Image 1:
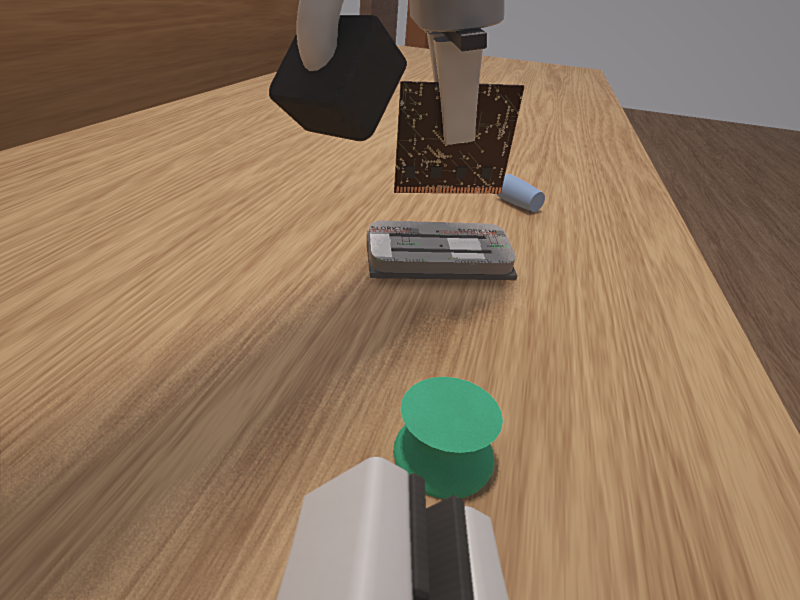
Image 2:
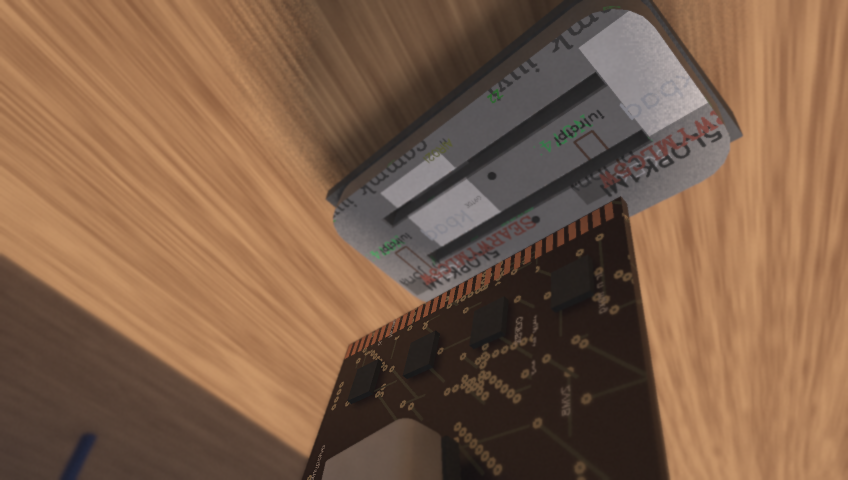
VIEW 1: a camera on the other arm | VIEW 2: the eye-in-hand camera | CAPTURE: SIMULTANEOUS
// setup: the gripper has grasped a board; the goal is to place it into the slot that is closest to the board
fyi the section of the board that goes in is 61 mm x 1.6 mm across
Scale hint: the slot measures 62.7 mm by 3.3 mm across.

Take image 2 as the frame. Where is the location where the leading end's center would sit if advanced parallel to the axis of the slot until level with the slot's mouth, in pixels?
(487, 154)
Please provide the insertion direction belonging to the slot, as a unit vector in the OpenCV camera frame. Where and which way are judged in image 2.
[0.19, -0.68, 0.71]
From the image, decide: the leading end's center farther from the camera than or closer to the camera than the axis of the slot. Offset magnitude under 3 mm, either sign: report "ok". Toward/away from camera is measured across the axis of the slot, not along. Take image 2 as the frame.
ok
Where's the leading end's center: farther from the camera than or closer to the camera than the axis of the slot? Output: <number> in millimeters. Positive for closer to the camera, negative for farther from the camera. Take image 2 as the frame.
2
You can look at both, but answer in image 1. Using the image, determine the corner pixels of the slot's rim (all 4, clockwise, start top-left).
(391, 247), (491, 250), (492, 253), (391, 250)
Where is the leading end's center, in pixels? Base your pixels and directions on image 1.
(447, 192)
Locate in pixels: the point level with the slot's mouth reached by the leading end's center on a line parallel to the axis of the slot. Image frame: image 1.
(437, 250)
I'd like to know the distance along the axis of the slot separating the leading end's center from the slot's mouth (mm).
39 mm
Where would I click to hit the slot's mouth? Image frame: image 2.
(478, 161)
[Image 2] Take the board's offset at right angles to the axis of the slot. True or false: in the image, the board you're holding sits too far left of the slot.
False
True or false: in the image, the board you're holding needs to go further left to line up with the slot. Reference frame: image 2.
True
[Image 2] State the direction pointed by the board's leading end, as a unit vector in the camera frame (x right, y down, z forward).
[0.18, -0.65, 0.74]
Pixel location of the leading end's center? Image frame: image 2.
(463, 285)
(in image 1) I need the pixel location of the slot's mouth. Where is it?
(442, 250)
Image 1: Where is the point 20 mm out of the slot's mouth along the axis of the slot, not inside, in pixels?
(447, 222)
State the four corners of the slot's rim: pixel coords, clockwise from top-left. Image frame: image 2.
(382, 219), (595, 72), (605, 84), (391, 227)
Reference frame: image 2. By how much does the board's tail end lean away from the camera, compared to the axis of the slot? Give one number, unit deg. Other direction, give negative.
-2.3
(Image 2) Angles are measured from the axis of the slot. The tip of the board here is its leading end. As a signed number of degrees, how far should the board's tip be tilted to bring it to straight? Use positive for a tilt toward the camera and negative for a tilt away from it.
+2.3°
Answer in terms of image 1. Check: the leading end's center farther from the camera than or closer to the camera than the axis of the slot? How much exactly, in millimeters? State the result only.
Closer, 1 mm
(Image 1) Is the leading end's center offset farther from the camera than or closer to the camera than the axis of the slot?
Closer
